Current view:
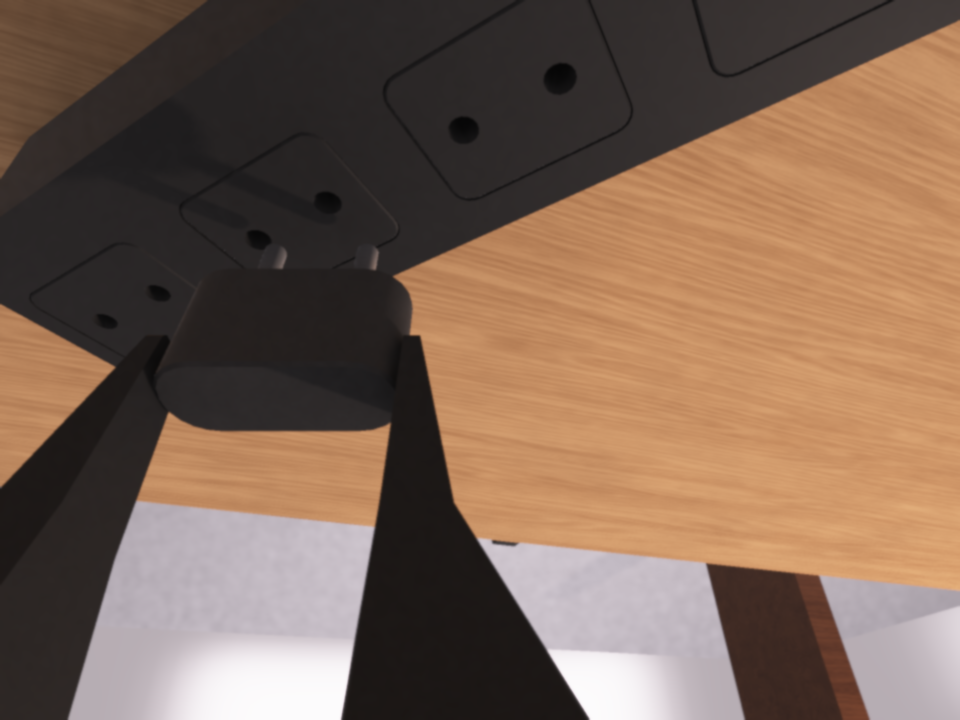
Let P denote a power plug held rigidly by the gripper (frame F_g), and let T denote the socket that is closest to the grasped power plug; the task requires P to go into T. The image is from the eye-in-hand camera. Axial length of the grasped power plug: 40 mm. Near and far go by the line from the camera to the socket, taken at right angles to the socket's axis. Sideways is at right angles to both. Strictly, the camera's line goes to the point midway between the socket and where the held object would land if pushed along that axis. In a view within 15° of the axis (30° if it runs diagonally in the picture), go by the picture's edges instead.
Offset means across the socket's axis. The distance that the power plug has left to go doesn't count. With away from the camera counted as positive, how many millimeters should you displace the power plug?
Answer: -1.9 mm

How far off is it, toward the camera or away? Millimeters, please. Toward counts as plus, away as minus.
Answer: -1.9 mm

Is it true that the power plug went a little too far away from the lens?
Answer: Yes

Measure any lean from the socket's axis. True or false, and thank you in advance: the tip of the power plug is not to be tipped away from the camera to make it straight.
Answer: True

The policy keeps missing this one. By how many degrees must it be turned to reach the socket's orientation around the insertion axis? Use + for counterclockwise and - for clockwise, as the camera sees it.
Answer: 30°

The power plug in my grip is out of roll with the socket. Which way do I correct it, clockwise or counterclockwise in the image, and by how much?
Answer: Counterclockwise, by 30°.

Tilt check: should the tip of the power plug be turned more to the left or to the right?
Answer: left

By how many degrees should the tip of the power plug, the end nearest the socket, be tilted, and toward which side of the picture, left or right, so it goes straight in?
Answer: 4° to the left

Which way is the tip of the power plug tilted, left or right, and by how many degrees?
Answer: Right, 4 degrees

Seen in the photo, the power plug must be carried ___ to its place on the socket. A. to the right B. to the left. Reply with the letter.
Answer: B
